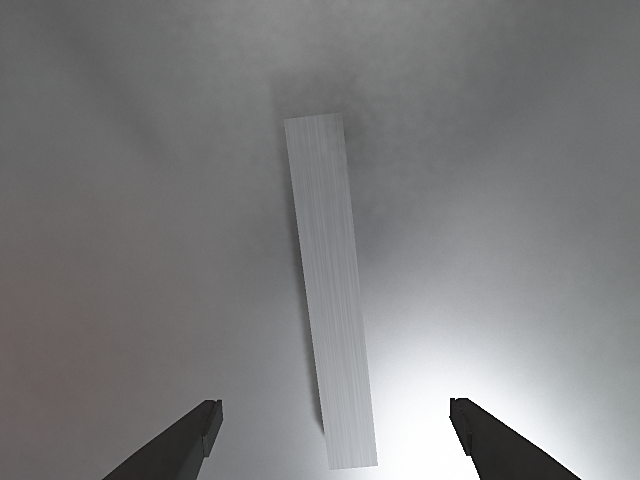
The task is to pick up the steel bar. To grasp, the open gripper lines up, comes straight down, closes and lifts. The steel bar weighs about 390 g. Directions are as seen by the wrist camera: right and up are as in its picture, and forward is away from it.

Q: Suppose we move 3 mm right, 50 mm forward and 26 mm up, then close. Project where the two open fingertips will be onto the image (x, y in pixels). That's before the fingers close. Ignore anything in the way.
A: (255, 302) and (420, 299)

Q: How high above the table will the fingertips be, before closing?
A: 9 mm

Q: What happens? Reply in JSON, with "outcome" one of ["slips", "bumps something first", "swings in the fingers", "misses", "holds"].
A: {"outcome": "holds"}

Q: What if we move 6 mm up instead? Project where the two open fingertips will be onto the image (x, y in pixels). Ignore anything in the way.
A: (222, 390) and (449, 388)

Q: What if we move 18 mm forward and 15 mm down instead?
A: (234, 431) and (433, 429)

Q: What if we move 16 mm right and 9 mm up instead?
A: (276, 379) and (503, 377)

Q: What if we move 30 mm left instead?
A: (125, 409) and (350, 407)

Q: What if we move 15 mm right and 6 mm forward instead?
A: (273, 402) and (491, 400)

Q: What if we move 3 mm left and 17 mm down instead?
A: (211, 464) and (437, 463)
